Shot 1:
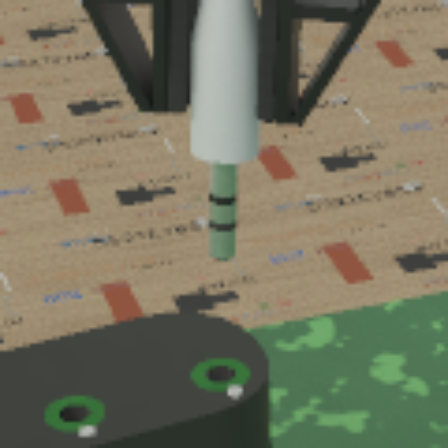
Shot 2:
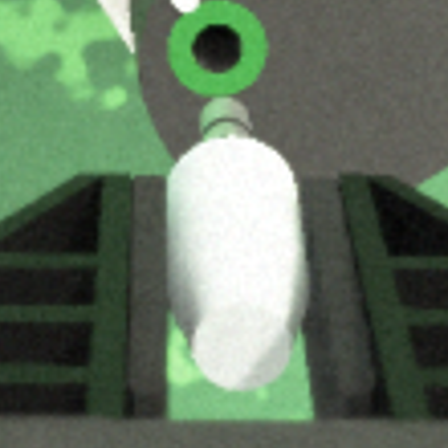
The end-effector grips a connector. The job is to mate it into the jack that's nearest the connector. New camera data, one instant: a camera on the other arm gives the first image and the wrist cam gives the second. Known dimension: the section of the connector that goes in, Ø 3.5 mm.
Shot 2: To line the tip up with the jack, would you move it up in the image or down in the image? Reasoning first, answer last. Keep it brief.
Tip at [224, 117], jack at [217, 48]
Gap along the axis ≈ 17.4 mm
Pushed straight in, it lands at [207, 61]
Its miss has a component of 13.3 px down in the image
Scale that way ≈ 12.11 px/mm
Offset = 13.3 / 12.11 = 1.1 mm
Answer: up
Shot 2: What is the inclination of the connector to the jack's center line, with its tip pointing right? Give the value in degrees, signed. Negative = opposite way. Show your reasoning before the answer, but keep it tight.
Tip at [224, 117]
30 mm back along its center line: [239, 310]
If it were straight, that would be at [265, 249]
The difference has a component of 24.4 px left
At about 16.99 px/mm, that's 24.4 / 16.99 = 1.4 mm
Its tail end leans asin(1.4 / 30) = 3° that way, so its tip points right
Answer: +3
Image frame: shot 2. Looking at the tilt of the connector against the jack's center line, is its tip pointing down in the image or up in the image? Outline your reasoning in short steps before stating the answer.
Tip at [224, 117]
30 mm back along its center line: [239, 310]
If it were straight, that would be at [265, 249]
The difference has a component of 62.1 px down in the image
At about 16.28 px/mm, that's 62.1 / 16.28 = 3.8 mm
Its tail end leans asin(3.8 / 30) = 7° that way, so its tip points up in the image
Answer: up
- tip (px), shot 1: [221, 257]
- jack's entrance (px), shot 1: [220, 374]
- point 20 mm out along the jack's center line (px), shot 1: [213, 242]
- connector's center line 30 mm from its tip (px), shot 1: [227, 21]
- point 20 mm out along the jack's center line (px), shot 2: [238, 111]
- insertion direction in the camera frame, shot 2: [-0.04, -0.18, 0.98]
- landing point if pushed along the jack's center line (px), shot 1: [227, 370]
